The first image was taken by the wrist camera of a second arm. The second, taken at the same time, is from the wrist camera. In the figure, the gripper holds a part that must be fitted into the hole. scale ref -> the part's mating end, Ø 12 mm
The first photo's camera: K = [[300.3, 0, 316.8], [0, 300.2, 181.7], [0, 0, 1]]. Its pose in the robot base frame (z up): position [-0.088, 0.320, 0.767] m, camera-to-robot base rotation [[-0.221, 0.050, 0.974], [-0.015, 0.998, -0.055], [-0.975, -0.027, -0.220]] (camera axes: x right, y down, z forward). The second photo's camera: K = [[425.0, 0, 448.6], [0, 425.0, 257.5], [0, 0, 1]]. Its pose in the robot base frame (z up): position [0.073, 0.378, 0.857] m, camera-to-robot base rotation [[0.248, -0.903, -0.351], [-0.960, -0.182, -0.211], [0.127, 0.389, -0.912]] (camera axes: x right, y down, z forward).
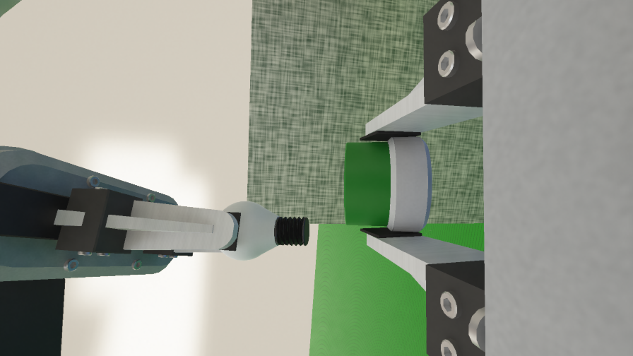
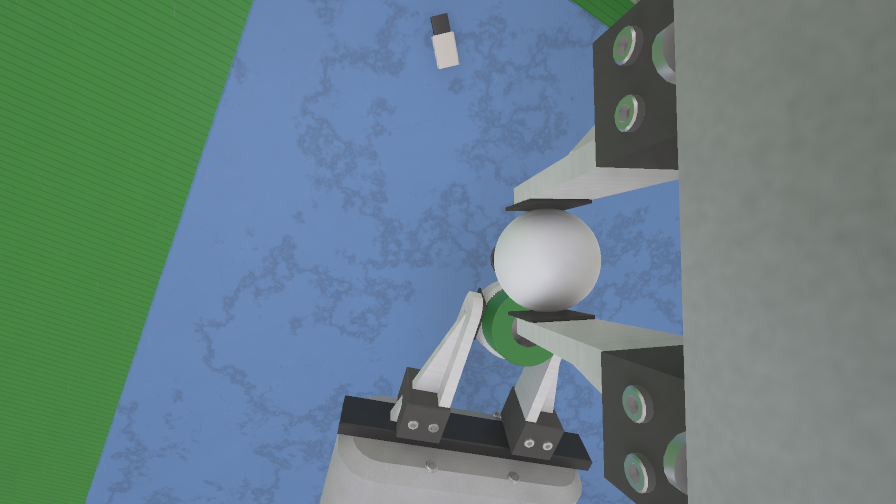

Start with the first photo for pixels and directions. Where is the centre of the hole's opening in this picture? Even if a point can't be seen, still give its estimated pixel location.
[346, 183]

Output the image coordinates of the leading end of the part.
[307, 231]

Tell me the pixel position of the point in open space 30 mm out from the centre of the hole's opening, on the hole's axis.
[258, 183]

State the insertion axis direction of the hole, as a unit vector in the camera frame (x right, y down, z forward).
[0.99, 0.01, -0.14]

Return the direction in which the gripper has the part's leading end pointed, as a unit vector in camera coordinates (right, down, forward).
[0.99, -0.01, -0.16]

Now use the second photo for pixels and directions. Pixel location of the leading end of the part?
[508, 258]

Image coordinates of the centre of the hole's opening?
[529, 328]

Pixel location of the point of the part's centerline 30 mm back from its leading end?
[552, 260]

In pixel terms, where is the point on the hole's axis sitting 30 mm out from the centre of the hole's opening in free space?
[571, 350]

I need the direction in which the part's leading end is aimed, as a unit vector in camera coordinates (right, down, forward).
[-0.19, -0.01, 0.98]

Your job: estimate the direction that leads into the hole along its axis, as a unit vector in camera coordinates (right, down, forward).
[-0.21, -0.04, 0.98]

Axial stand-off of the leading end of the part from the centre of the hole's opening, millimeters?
16.6 mm

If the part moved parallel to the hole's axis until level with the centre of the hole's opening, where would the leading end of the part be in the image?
[491, 256]

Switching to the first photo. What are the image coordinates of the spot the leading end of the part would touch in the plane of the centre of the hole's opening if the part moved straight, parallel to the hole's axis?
[348, 232]

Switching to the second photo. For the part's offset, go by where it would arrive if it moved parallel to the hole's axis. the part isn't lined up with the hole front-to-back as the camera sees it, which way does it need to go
back, away from the camera

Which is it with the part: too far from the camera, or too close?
Too close to the camera, 21.6 mm.

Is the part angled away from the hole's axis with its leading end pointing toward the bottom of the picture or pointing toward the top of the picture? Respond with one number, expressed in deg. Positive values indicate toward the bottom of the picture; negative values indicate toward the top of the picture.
1.4

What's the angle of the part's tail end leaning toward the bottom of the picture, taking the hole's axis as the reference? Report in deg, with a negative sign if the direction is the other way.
-1.4

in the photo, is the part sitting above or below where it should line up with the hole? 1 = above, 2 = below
1

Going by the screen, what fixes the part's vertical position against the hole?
Bring it lower
